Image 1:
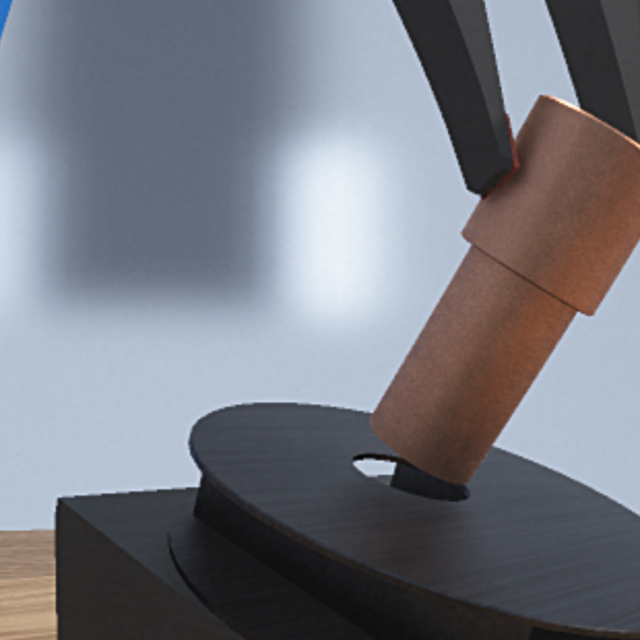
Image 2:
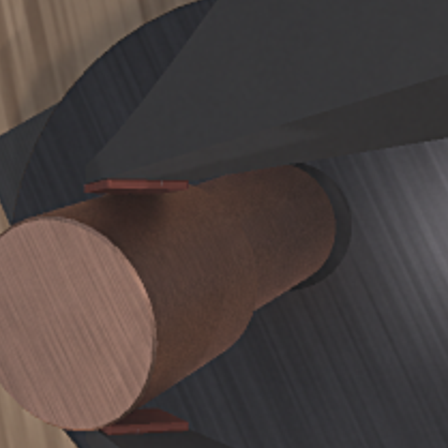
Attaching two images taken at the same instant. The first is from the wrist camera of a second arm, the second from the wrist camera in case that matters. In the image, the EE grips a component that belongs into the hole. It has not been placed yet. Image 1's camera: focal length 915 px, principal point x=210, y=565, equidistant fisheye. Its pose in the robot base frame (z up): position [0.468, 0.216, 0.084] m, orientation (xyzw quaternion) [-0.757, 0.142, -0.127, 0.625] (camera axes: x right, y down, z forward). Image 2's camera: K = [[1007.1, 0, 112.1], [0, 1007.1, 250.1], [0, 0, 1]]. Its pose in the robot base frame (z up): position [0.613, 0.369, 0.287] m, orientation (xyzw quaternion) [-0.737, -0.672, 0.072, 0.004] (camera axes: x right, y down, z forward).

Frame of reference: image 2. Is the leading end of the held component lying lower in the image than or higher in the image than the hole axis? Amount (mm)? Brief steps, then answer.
Tip at x=275, y=223, hole at x=286, y=226
Gap along the axis ≈ 7.0 mm
Pushed straight in, it lands at x=282, y=223
Its miss has a component of 2.4 px toward the top of the picture
Scale that way ≈ 4.59 px/mm
Offset = 2.4 / 4.59 = 0.5 mm
Answer: 0.5 mm higher
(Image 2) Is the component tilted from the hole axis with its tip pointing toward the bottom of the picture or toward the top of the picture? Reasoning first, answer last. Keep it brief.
Tip at x=275, y=223
50 mm back along its center line: x=159, y=278
If it were straight, that would be at x=209, y=223
The difference has a component of 56.0 px toward the bottom of the picture
At about 5.93 px/mm, that's 56.0 / 5.93 = 9.4 mm
Its rear end leans asin(9.4 / 50) = 11° that way, so its tip points toward the top of the picture
Answer: up
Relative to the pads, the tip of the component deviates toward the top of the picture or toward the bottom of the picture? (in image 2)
up
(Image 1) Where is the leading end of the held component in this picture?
x=420, y=448
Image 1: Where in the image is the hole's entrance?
x=411, y=476
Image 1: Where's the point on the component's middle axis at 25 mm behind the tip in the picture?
x=478, y=354
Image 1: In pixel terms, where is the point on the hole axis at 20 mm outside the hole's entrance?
x=436, y=392
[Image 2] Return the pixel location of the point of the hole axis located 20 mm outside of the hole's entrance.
x=265, y=226
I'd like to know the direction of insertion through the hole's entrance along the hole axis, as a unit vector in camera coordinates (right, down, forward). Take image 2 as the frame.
[0.37, -0.02, 0.93]
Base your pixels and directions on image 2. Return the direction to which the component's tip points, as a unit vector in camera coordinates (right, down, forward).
[0.53, -0.21, 0.82]
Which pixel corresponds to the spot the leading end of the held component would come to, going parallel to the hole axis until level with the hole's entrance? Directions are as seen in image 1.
x=411, y=477
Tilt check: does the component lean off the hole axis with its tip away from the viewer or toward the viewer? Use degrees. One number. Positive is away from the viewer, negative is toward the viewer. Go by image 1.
4
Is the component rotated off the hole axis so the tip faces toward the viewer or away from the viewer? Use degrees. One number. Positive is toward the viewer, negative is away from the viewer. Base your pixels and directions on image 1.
-4
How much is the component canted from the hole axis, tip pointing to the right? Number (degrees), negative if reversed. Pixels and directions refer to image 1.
-15
